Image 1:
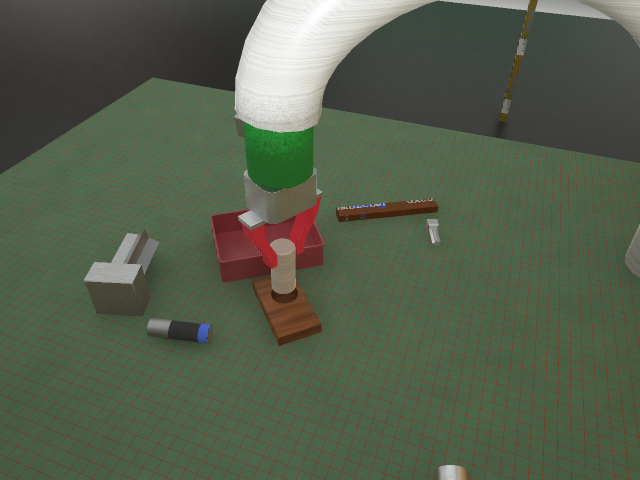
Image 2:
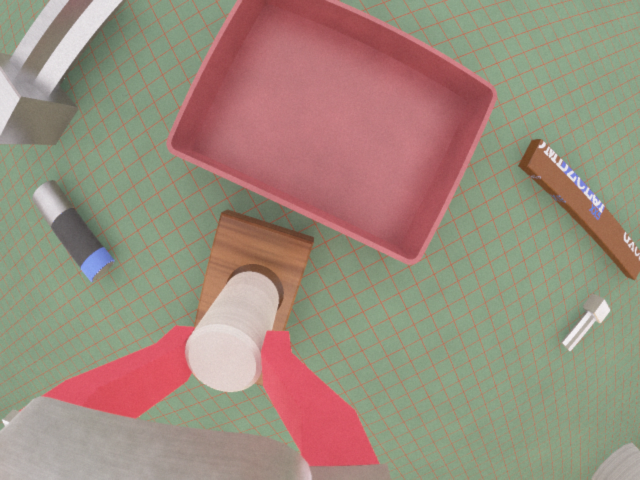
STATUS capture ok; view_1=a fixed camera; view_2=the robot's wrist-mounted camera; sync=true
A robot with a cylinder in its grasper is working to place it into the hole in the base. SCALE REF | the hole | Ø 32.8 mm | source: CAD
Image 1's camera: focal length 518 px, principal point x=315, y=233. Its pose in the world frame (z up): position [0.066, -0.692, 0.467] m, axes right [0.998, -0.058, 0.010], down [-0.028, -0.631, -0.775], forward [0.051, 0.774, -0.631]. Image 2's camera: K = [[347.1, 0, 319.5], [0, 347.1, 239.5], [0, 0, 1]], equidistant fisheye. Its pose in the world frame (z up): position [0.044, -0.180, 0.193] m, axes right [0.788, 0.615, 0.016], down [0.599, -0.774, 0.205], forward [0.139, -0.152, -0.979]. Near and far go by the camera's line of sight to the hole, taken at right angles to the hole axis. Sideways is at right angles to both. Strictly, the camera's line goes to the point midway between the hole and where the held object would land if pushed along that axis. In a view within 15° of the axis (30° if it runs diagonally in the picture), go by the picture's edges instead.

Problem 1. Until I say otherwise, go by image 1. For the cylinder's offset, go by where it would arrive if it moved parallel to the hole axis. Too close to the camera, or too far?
Too far.

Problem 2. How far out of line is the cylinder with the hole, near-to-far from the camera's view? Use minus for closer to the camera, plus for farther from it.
+1.5 mm
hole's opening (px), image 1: x=284, y=293
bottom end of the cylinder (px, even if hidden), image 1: x=283, y=286
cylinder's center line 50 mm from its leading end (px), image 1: x=282, y=255
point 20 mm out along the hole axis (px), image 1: x=284, y=281
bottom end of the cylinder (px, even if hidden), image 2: x=251, y=296
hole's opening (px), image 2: x=254, y=292
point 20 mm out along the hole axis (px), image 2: x=247, y=306
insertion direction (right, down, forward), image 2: [-0.02, -0.21, 0.98]
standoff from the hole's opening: 10.2 mm
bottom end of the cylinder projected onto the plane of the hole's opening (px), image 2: x=254, y=290
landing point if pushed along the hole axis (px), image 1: x=284, y=292
